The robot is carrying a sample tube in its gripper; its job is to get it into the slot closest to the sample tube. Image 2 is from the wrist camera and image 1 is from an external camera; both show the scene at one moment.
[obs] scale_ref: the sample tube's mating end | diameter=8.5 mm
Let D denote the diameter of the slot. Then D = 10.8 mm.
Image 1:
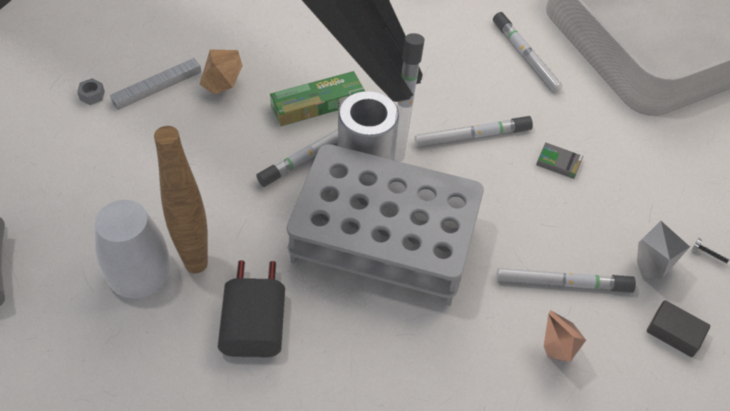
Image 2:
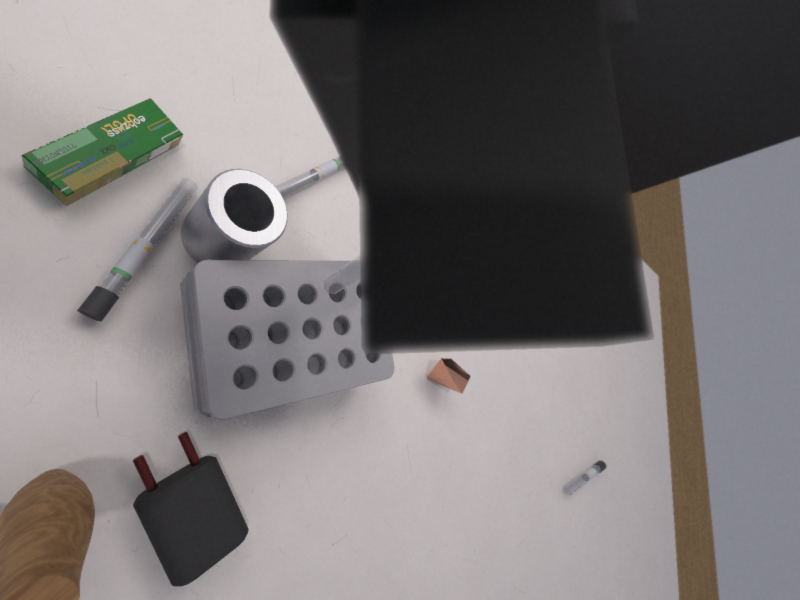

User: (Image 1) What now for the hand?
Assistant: Tilt the sample tube's rear end 8 degrees towards the camera, pivoting on its tip. Move the sample tube 1.9 mm right. Then guide it straight in.
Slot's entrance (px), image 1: (397, 185)
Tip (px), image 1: (397, 157)
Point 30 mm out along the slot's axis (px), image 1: (400, 154)
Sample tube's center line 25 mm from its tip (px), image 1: (401, 125)
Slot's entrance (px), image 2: (307, 294)
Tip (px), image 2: (330, 286)
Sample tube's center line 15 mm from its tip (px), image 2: (346, 275)
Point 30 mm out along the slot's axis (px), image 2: (336, 283)
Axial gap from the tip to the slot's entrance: 27.4 mm
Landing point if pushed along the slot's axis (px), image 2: (305, 296)
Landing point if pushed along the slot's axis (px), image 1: (393, 185)
